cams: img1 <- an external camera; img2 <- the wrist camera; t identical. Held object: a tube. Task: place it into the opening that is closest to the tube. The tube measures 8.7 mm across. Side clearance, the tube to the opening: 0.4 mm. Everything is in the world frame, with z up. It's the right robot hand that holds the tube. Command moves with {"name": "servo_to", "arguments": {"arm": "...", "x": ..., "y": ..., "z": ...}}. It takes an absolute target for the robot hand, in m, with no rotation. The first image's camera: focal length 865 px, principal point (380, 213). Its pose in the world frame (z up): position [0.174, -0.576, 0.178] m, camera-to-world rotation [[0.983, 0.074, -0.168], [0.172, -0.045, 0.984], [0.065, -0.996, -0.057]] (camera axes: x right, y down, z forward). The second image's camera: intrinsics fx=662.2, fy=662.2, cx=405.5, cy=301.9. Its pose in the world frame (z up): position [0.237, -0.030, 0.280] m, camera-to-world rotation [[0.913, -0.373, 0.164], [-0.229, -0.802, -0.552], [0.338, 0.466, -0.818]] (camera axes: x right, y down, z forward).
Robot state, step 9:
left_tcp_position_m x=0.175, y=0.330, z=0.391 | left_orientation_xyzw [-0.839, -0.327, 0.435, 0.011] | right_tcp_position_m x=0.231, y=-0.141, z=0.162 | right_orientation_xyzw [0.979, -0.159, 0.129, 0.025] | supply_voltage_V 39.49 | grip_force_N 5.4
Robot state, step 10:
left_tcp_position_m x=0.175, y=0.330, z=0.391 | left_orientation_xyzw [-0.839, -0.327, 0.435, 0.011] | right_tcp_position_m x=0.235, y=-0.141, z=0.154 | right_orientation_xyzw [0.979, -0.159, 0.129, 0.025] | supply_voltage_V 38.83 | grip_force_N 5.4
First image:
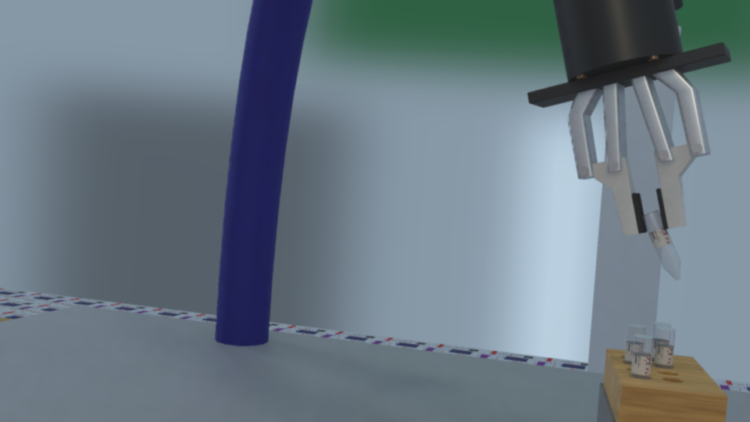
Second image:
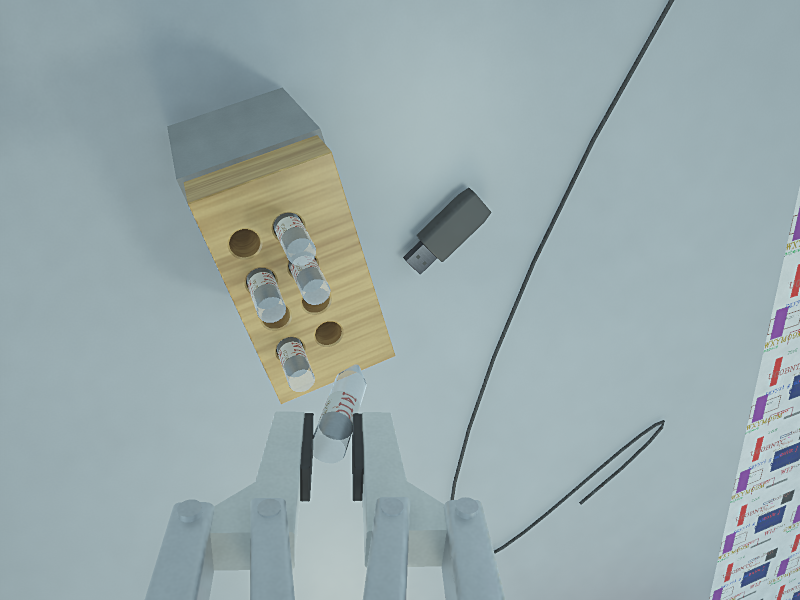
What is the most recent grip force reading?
5.4 N
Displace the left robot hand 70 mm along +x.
{"name": "servo_to", "arguments": {"arm": "left", "x": 0.245, "y": 0.330, "z": 0.391}}
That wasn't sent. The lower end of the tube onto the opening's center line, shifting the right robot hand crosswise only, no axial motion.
{"name": "servo_to", "arguments": {"arm": "right", "x": 0.233, "y": -0.143, "z": 0.154}}
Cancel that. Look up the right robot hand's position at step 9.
x=0.231, y=-0.141, z=0.162
